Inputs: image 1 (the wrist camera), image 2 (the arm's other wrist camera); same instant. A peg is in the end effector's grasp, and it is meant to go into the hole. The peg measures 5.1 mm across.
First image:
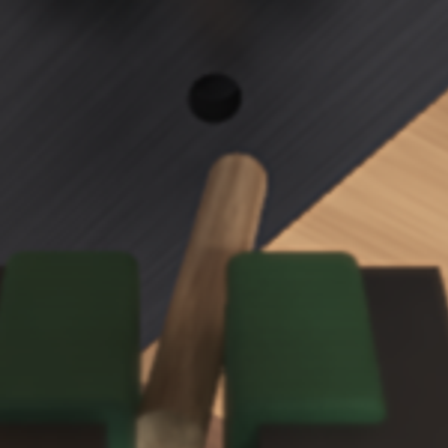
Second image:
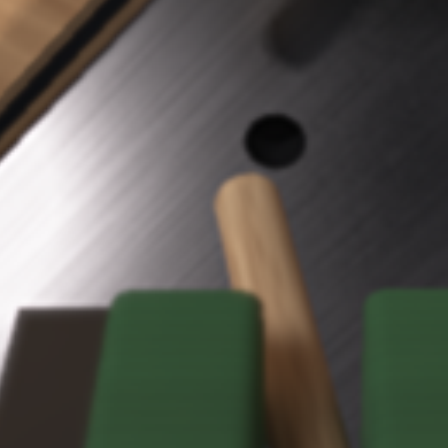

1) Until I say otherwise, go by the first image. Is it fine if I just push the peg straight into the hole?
No. Swing the peg's back end 9 degrees right and 3 degrees farther from the camera, pivoting on its tip. Shift the peg 1.7 mm left and 1.6 mm closer to the camera. Then guide it straight in.
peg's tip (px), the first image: (238,180)
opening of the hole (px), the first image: (214,98)
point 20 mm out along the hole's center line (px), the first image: (219,204)
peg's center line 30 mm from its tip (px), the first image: (187,369)
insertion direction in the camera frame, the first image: [0.00, -0.61, 0.79]
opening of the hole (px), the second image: (275,141)
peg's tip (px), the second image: (248,203)
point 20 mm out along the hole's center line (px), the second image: (270,266)
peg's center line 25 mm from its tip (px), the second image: (296,399)
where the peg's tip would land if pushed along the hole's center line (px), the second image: (252,125)
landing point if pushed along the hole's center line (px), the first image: (233,112)

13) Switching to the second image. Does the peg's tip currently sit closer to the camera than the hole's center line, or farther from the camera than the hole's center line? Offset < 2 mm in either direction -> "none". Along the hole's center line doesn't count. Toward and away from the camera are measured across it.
none

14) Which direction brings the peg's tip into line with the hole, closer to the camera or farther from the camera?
farther
